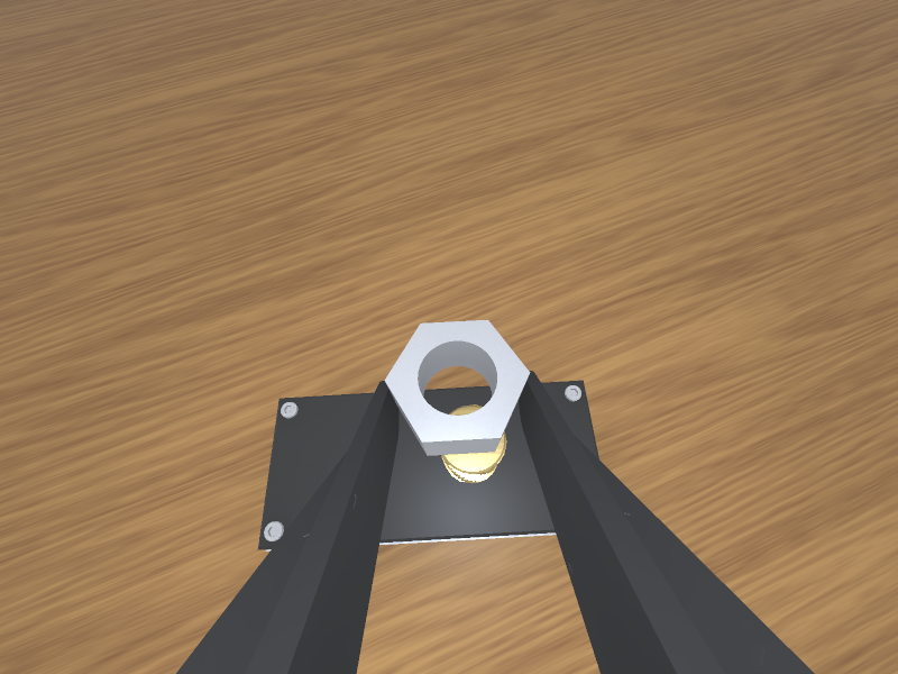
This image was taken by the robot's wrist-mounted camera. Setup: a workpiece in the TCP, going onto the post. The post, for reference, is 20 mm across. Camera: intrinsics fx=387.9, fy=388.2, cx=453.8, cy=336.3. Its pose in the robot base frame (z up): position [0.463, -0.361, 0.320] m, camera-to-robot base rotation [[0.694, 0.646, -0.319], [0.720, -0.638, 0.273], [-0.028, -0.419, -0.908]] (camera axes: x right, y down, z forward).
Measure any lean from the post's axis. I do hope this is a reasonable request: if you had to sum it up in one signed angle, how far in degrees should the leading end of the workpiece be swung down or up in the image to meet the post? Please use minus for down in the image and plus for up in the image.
+3°

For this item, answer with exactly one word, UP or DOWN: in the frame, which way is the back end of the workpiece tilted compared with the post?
UP

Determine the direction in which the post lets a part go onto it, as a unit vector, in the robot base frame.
[0.00, 0.00, -1.00]

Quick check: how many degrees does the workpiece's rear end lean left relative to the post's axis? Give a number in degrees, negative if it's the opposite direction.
-1

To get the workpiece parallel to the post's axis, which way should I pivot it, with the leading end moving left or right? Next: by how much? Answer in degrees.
Right, 1°

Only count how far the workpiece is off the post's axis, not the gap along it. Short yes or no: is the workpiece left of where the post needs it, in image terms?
Yes

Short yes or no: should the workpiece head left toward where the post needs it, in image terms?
No

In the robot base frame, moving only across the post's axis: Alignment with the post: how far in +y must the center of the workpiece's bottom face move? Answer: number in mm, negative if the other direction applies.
-5.0

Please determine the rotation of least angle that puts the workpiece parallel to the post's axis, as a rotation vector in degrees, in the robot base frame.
[2, 1, 0]

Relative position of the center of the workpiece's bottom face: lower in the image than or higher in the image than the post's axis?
Higher

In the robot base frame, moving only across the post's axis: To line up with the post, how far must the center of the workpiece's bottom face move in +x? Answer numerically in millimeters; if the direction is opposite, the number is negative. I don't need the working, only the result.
10.9

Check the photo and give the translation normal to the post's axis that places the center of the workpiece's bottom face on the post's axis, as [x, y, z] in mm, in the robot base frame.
[10.9, -5.0, 0.0]

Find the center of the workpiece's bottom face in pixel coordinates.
(457, 397)

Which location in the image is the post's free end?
(472, 437)

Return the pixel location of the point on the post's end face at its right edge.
(504, 437)

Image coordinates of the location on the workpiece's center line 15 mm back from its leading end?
(457, 379)

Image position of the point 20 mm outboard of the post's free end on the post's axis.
(473, 422)

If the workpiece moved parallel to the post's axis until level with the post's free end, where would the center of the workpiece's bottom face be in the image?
(458, 399)

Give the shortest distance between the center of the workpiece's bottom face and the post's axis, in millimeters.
12.0 mm
